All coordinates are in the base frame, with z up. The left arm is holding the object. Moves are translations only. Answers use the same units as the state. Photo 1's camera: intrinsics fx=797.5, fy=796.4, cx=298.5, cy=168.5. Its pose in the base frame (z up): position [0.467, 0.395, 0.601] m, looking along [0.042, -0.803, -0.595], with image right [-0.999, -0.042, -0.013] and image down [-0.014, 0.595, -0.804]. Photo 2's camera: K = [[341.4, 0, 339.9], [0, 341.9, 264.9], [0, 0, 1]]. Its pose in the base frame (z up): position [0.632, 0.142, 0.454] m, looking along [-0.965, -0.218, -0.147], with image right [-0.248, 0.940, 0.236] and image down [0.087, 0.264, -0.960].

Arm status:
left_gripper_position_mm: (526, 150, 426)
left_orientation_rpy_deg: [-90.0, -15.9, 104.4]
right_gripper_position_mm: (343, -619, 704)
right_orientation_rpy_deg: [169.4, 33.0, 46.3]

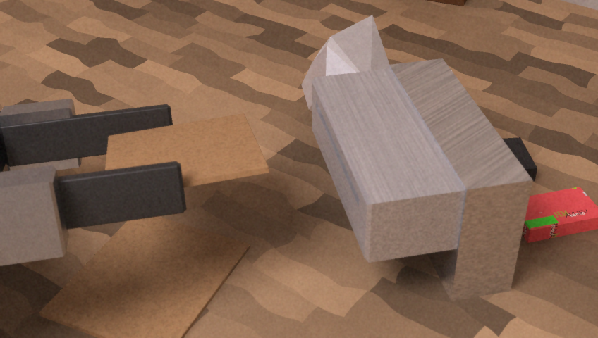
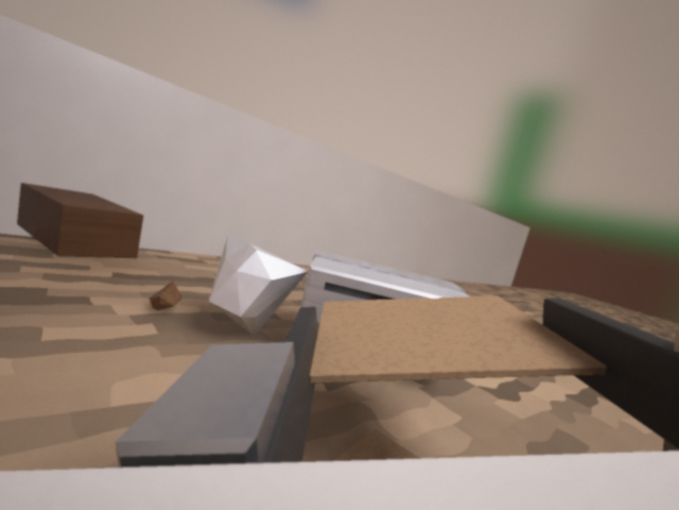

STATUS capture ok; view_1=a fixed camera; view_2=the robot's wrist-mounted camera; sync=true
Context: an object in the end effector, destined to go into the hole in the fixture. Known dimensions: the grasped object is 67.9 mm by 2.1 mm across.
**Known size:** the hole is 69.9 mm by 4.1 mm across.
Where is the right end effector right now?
(343, -619, 704)
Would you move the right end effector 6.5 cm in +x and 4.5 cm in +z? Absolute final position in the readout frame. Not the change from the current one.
(408, -619, 749)
